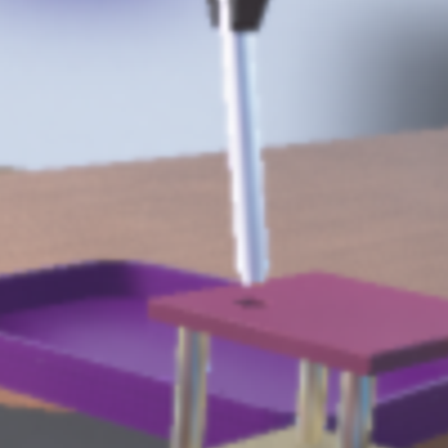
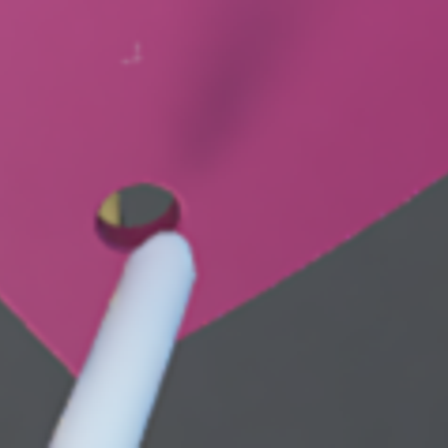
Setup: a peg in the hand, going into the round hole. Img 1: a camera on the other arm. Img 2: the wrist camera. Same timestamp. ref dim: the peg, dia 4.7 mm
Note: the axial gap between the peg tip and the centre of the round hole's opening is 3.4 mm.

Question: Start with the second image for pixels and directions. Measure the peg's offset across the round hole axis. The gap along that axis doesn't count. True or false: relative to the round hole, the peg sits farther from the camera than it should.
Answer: True
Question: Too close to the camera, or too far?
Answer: Too far.
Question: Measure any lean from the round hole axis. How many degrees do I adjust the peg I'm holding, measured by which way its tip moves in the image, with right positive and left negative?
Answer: -20°
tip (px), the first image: [254, 284]
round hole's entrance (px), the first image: [253, 303]
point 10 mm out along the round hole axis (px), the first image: [257, 242]
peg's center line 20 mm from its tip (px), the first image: [246, 160]
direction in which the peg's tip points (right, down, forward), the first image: [0.06, 1.00, -0.05]
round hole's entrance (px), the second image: [140, 218]
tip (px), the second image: [168, 248]
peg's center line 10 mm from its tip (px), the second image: [136, 336]
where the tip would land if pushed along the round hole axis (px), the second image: [161, 222]
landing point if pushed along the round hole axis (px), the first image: [252, 305]
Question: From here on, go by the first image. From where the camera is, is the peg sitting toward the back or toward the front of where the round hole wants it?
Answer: front
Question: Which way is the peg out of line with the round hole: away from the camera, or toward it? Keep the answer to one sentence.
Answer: It is out of line toward the camera.
